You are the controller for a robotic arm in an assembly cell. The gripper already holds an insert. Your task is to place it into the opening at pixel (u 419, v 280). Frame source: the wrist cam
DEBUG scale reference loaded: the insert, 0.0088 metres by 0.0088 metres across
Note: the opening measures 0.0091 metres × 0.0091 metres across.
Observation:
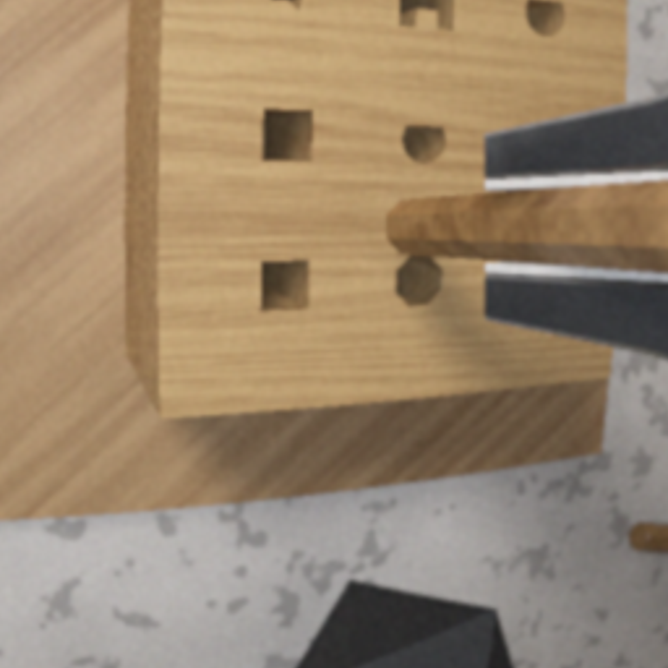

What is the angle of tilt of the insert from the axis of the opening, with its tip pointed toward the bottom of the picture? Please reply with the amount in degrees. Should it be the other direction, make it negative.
4
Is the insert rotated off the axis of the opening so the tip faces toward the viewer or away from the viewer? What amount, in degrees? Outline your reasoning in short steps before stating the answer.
If it were straight, the insert would be seen about 26° from end-on
It's seen about 22° from end-on
Its back end leans 26 - 22 = 4° toward the viewer, so its tip points away from the viewer
=> 4° away
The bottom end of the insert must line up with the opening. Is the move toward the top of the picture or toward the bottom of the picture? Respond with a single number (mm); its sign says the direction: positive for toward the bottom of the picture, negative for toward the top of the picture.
8.4
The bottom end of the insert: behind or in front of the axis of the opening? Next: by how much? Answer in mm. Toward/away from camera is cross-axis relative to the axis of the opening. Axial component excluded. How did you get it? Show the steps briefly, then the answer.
Tip at (410, 226), opening at (419, 280)
Gap along the axis ≈ 12.0 mm
Pushed straight in, it lands at (380, 220)
Its miss has a component of 53.9 px toward the viewer
Scale that way ≈ 5.08 px/mm
Offset = 53.9 / 5.08 = 10.6 mm
=> 10.6 mm in front
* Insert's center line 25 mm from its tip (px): (478, 226)
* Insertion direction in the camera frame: [-0.35, -0.12, 0.93]
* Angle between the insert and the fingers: 21°
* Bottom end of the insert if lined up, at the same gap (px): (450, 291)
